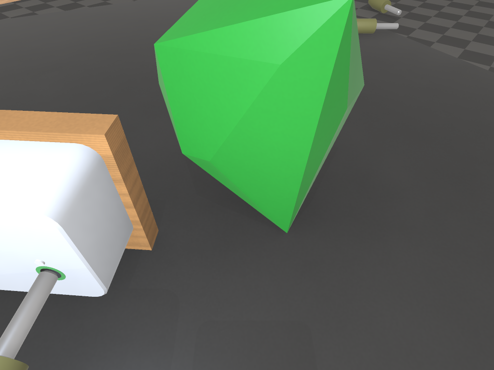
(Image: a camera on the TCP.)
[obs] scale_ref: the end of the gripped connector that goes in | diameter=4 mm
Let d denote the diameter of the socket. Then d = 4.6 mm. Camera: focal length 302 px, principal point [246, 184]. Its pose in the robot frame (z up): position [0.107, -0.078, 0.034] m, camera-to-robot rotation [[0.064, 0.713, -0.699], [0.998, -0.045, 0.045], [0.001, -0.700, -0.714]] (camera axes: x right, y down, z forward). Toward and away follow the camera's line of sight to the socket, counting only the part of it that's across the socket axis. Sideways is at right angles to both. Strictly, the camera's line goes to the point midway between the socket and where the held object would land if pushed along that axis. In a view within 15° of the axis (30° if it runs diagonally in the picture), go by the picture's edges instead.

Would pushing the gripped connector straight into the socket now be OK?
Yes. It's lined up and straight, so push it straight in.
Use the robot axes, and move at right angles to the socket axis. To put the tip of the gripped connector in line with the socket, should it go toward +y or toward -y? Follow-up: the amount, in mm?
0 mm
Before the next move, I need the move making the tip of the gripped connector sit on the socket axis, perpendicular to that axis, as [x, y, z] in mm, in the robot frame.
[0.0, 0.0, -0.2]
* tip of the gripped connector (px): [50, 273]
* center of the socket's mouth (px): [50, 273]
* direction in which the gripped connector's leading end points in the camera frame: [0.07, -0.71, 0.70]
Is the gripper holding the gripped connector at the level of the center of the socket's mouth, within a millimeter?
yes
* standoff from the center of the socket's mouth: 0 mm
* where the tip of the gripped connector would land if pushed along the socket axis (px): [50, 272]
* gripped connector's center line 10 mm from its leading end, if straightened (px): [24, 318]
